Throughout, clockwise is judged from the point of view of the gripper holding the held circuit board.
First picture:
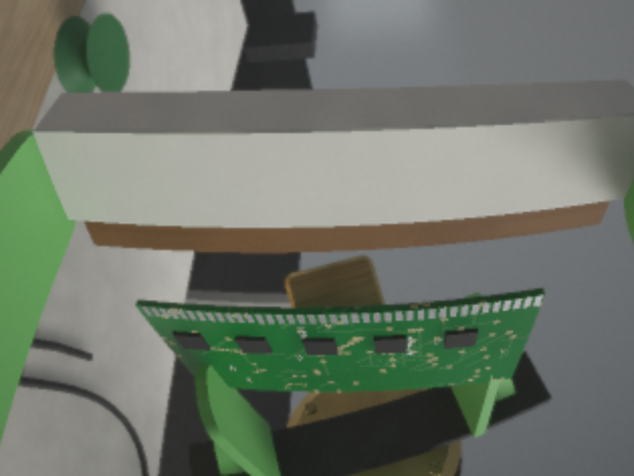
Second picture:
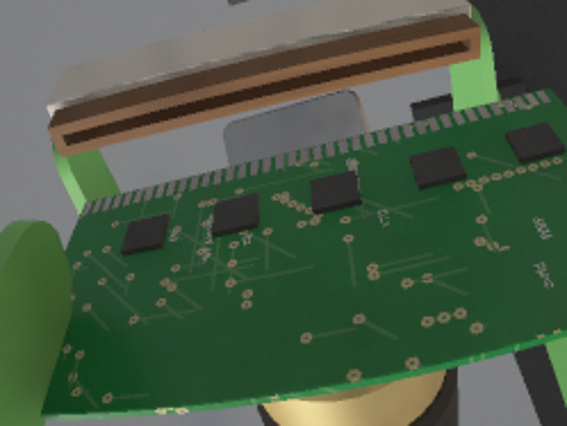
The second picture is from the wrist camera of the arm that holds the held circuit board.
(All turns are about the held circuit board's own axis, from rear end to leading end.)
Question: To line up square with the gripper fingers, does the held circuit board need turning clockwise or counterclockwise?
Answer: clockwise
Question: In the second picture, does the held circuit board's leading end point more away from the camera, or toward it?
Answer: away
